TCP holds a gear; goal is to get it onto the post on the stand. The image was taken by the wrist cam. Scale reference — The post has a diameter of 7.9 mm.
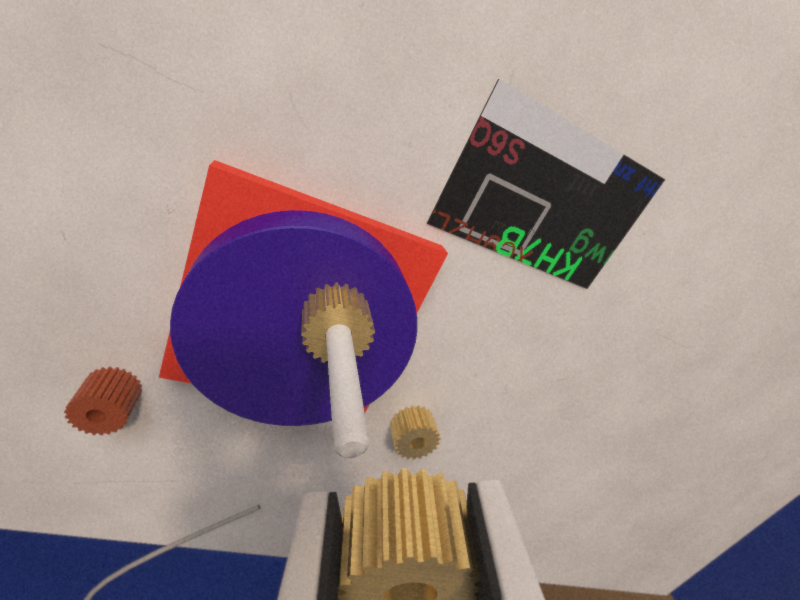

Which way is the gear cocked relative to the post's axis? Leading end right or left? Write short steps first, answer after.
Leading end at (405, 507)
10 mm back along its center line: (408, 566)
If it were straight, that would be at (417, 564)
The difference has a component of 9.2 px left
At about 6.19 px/mm, that's 9.2 / 6.19 = 1.5 mm
Its back end leans asin(1.5 / 10) = 9° that way, so its leading end points right
Final answer: Right

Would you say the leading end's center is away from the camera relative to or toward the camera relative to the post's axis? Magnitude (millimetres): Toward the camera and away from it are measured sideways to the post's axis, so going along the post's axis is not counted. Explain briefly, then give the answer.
Leading end at (405, 507), post at (352, 449)
Gap along the axis ≈ 17.5 mm
Pushed straight on, it lands at (388, 434)
Its miss has a component of 7.7 px toward the camera
Scale that way ≈ 3.12 px/mm
Offset = 7.7 / 3.12 = 2.5 mm
Final answer: Toward, 2.5 mm
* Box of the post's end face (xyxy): [340, 441, 364, 458]
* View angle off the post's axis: 50 deg
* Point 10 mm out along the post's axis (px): (357, 490)
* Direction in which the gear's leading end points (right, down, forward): [-0.05, -0.52, 0.85]
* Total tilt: 9 deg
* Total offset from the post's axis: 8.8 mm
